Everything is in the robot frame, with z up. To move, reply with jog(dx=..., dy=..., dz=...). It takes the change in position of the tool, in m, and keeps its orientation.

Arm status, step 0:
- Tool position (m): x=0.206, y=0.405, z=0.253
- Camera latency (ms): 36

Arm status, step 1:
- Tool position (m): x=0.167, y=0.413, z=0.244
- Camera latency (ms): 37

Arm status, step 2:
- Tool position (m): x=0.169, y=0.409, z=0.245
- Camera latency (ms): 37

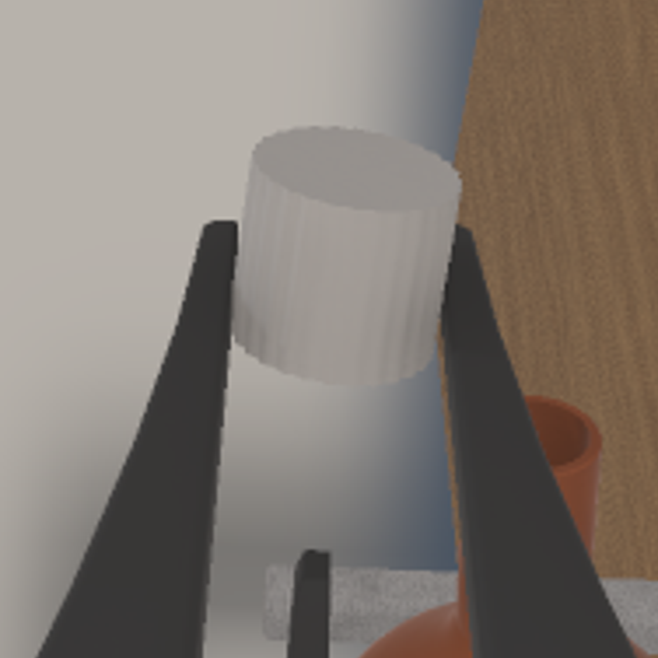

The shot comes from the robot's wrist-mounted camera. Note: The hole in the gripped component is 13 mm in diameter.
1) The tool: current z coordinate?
0.245 m
